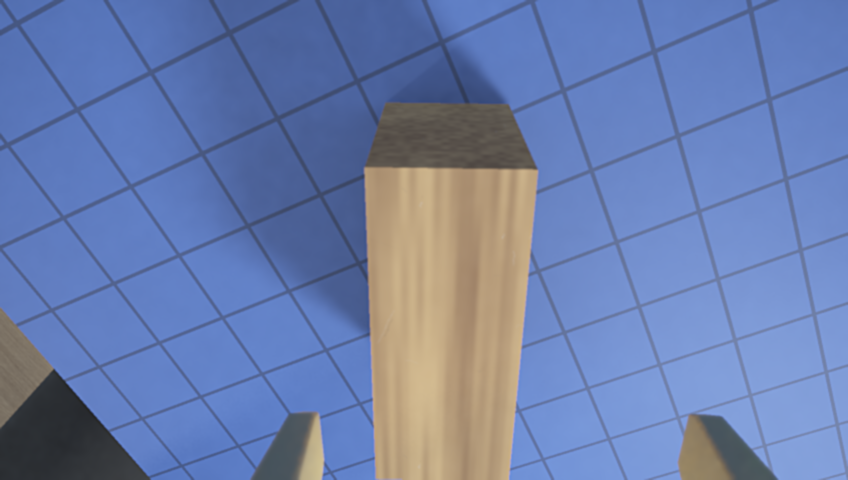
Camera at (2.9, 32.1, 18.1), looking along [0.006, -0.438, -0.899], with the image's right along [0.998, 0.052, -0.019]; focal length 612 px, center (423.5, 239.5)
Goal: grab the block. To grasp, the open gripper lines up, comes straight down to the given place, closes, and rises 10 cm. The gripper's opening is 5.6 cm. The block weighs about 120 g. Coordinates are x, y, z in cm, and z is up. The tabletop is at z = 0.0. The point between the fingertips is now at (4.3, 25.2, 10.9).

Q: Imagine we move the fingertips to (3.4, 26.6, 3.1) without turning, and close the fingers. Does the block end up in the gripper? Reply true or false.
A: true
